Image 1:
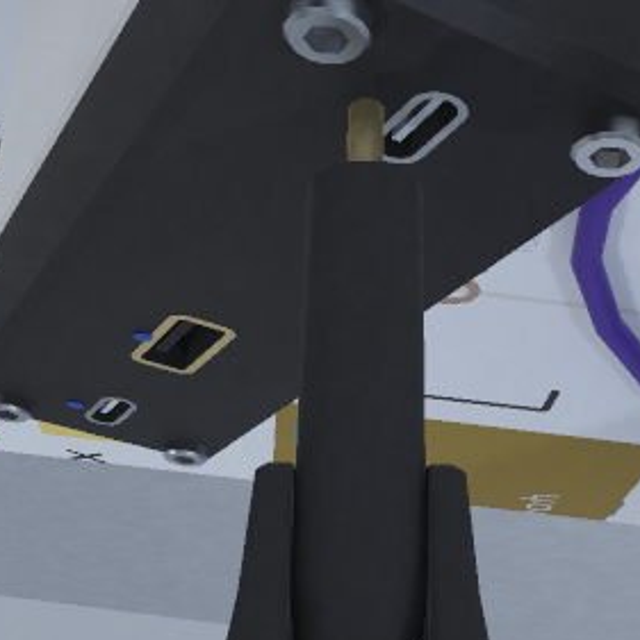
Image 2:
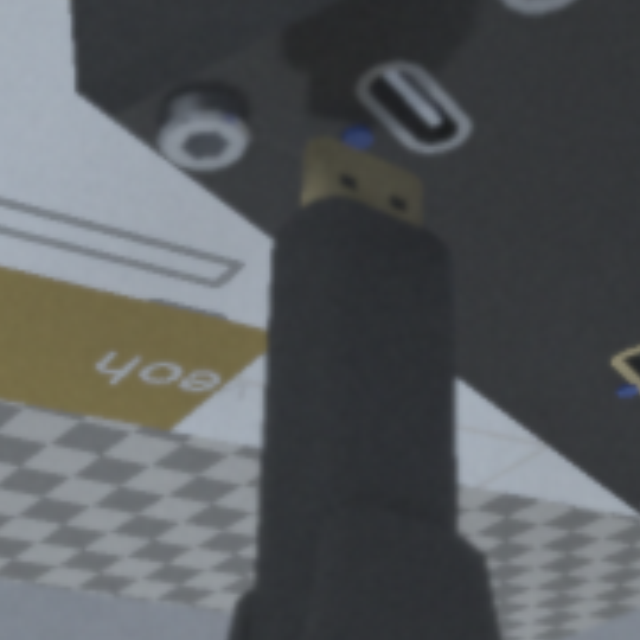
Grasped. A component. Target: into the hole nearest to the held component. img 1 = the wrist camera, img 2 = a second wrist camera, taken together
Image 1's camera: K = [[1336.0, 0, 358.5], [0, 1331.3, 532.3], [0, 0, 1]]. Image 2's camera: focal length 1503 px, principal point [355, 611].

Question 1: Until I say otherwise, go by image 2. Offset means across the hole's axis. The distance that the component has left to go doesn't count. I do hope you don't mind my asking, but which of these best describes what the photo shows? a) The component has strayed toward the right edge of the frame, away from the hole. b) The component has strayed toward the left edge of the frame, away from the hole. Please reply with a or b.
b
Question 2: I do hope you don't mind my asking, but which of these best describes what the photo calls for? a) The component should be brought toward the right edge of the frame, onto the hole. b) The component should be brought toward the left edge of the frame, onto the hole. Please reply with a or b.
a
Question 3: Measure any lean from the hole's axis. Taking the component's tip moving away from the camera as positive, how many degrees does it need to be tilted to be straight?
-11°
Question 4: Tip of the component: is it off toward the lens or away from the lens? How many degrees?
Away from the lens, 11°
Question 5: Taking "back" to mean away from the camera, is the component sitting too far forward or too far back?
too far back
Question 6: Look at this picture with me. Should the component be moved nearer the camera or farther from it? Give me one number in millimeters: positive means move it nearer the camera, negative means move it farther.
+2 mm
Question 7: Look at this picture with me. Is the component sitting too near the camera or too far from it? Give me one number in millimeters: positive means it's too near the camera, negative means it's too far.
-2 mm
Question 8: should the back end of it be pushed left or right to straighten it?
right
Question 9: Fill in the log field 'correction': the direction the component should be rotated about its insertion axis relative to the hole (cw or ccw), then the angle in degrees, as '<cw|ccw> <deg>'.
cw 28
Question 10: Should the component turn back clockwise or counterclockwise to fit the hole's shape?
clockwise
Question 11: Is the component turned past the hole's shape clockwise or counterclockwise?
counterclockwise
